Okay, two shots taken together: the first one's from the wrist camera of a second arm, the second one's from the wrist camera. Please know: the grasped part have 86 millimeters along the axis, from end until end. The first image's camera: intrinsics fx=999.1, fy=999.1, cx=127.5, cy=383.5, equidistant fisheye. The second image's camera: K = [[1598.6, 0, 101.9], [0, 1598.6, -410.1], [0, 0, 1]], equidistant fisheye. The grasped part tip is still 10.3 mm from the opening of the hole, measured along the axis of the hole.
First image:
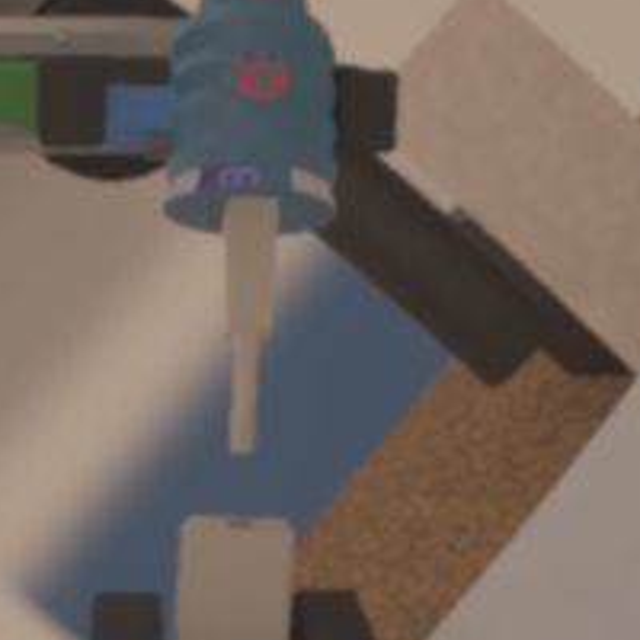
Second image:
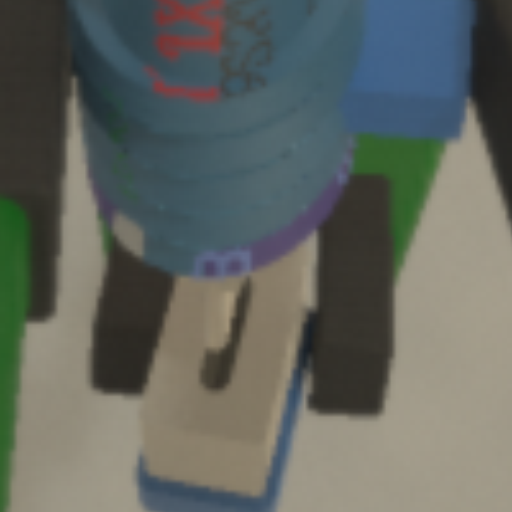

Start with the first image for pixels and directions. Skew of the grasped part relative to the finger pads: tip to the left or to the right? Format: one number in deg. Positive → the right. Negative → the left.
-5

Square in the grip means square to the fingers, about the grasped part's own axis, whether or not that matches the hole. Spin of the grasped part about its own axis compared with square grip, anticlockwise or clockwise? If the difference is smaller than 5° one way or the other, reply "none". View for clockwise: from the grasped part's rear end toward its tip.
clockwise

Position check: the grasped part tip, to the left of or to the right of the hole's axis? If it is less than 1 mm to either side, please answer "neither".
neither
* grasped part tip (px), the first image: [241, 452]
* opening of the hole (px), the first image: [238, 523]
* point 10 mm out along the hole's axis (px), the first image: [241, 454]
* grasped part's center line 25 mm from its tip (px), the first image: [247, 281]
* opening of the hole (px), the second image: [226, 331]
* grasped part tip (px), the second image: [225, 294]
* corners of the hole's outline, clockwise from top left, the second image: [226, 271], [256, 277], [227, 393], [196, 387]
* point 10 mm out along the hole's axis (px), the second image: [225, 294]
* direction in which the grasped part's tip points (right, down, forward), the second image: [0.07, 0.79, 0.61]
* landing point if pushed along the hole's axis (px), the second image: [226, 332]
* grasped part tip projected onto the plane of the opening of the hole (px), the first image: [238, 523]
